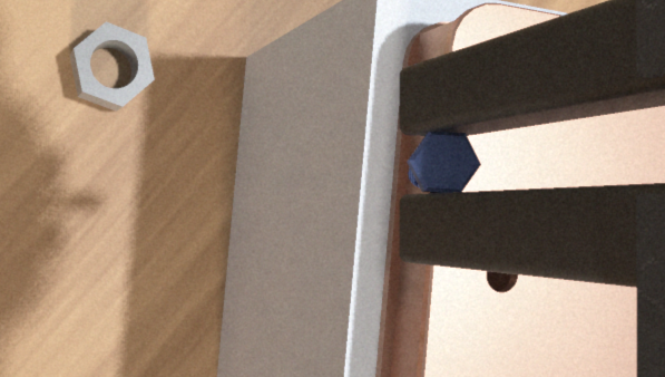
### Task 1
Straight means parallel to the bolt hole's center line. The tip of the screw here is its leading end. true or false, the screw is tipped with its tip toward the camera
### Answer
false
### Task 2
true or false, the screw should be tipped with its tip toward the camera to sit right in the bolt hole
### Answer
true
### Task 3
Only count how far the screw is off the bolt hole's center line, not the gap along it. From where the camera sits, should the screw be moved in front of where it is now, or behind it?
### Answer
behind
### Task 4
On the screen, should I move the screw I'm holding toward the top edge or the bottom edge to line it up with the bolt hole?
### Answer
bottom
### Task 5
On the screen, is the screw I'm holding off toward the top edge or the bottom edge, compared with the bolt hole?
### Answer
top
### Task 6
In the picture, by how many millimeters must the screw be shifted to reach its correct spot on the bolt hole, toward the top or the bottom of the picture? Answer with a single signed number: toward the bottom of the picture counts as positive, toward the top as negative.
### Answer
+16.3 mm
